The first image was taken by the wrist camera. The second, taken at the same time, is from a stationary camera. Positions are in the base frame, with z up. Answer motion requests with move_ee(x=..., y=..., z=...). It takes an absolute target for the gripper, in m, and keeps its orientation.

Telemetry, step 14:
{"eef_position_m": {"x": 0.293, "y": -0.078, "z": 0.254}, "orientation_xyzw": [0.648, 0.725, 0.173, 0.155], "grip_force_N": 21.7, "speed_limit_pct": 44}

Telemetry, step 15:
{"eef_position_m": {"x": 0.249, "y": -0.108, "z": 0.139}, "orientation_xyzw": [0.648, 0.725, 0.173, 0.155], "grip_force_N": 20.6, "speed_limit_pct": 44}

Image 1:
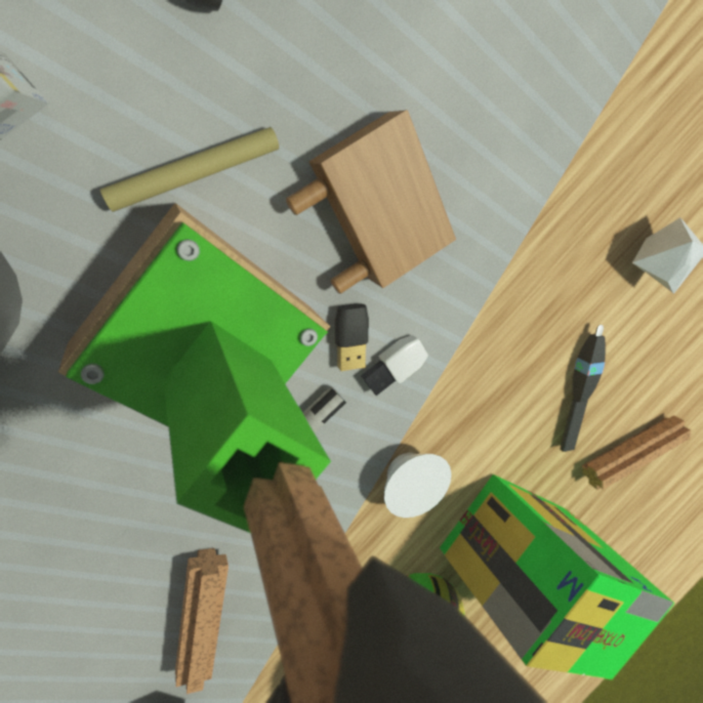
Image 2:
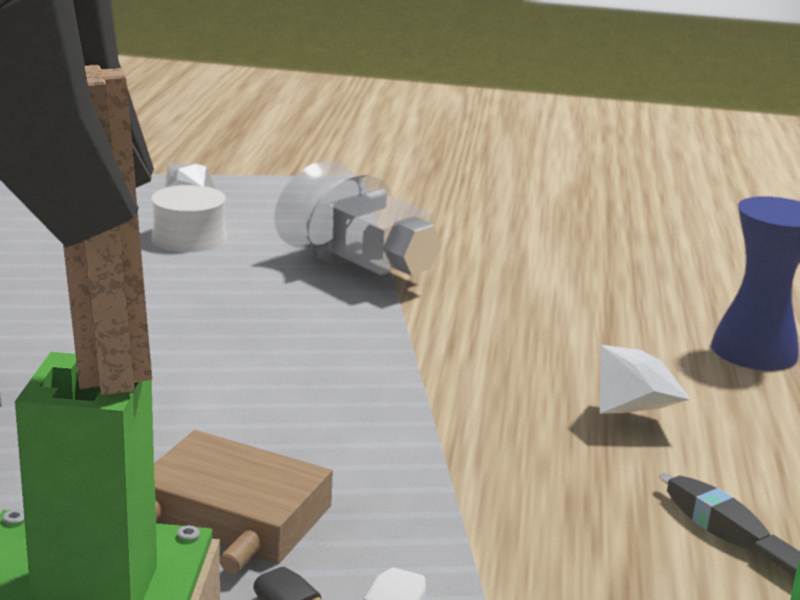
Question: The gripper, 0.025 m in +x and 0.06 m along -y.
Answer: move_ee(x=0.274, y=-0.168, z=0.139)
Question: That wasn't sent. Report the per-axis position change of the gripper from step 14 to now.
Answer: {"x": -0.044, "y": -0.030, "z": -0.115}
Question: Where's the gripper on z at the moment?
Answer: 0.139 m
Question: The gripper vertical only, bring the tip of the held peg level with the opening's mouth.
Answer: move_ee(x=0.249, y=-0.108, z=0.138)
